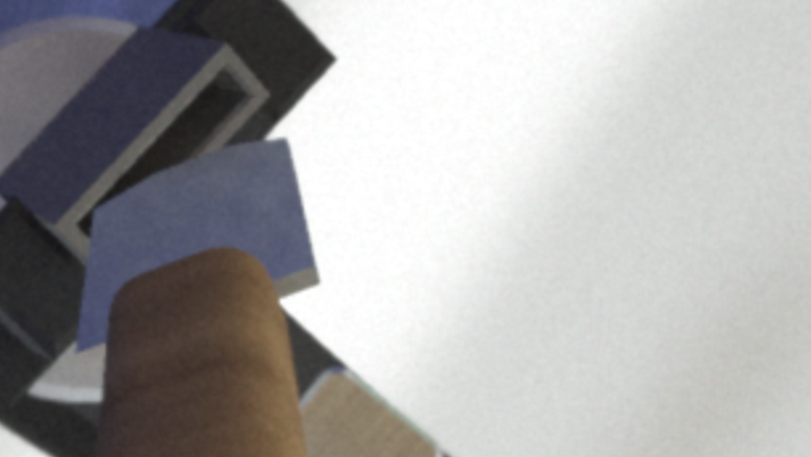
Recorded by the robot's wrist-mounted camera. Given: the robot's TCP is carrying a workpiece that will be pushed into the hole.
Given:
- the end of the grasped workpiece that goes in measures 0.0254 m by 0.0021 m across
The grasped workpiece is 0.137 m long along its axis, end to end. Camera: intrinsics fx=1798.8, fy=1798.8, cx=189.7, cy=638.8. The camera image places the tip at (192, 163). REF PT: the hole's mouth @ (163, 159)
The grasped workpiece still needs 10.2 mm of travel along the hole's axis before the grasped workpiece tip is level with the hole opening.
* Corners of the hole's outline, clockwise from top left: (225, 66), (249, 95), (102, 251), (76, 225)
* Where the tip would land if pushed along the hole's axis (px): (167, 153)
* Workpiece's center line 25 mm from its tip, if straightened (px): (263, 191)

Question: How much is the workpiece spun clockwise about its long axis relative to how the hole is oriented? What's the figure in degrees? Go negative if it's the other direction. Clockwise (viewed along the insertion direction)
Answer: 21

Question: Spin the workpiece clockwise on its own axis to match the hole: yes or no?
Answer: No

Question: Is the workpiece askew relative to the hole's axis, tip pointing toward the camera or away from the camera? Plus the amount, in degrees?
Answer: Away, 14 deg

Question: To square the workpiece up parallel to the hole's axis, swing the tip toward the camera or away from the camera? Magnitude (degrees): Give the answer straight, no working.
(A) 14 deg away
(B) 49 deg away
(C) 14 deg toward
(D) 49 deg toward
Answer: C

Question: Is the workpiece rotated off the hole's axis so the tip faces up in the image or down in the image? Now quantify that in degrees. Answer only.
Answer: Up, 14 deg

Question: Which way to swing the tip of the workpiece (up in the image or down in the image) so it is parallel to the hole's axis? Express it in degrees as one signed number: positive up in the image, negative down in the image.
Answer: -14
